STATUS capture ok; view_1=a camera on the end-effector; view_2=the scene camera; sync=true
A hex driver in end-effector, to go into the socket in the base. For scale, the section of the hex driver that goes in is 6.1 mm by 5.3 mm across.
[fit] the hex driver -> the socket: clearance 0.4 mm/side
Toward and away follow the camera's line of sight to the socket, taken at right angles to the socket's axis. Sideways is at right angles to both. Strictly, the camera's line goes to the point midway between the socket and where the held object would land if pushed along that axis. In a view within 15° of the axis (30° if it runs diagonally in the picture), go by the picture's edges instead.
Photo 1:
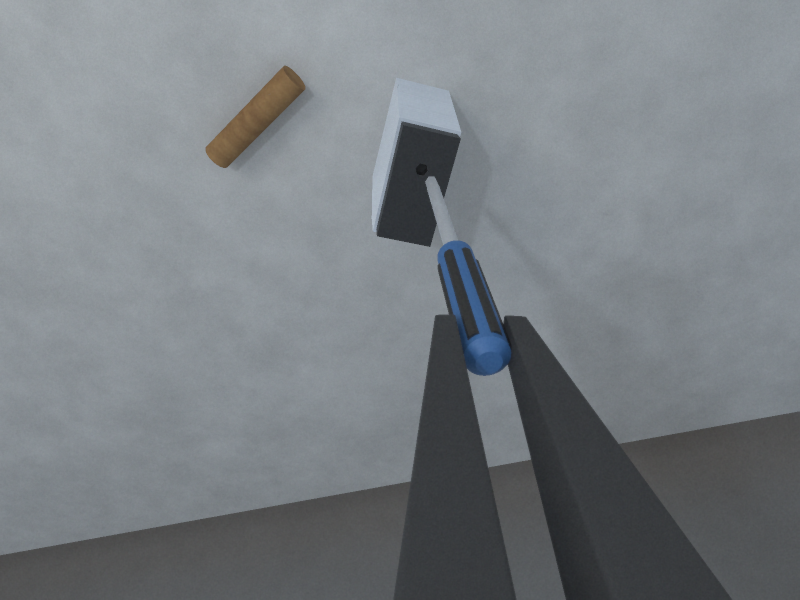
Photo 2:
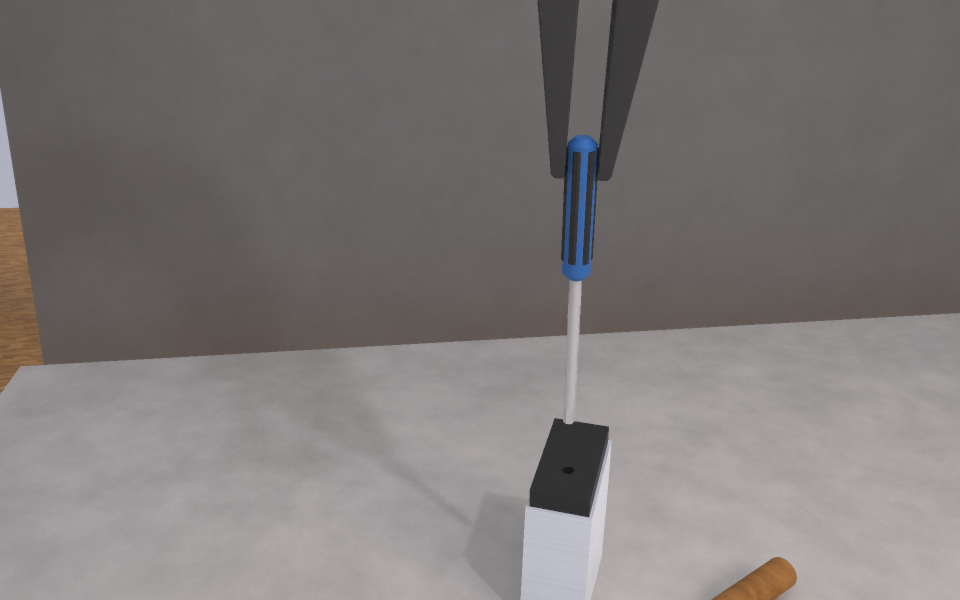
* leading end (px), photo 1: [431, 181]
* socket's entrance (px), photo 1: [421, 169]
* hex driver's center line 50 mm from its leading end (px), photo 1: [443, 219]
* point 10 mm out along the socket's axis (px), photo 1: [423, 174]
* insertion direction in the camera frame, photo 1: [-0.07, -0.46, 0.88]
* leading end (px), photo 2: [568, 421]
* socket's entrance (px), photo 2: [567, 469]
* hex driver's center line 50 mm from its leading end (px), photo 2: [572, 339]
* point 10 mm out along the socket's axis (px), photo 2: [568, 455]
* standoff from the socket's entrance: 3.6 cm
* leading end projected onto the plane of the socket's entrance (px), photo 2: [566, 474]
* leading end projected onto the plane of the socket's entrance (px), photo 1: [423, 163]

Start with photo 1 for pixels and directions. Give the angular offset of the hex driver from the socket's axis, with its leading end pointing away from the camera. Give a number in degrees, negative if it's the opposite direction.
-2

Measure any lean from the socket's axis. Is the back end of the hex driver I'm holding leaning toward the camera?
No.

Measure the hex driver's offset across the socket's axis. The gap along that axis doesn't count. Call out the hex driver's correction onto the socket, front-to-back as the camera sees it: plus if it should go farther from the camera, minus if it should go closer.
+3 mm

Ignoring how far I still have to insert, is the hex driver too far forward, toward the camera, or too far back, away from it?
It's too far forward.

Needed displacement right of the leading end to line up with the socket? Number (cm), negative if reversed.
-0.2

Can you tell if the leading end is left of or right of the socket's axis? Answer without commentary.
right

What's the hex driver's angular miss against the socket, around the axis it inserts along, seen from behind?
12 degrees counterclockwise

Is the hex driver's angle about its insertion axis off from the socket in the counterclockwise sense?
Yes.

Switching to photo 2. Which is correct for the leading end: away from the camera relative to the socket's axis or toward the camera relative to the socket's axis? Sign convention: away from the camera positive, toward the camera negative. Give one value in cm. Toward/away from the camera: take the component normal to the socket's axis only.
-0.4
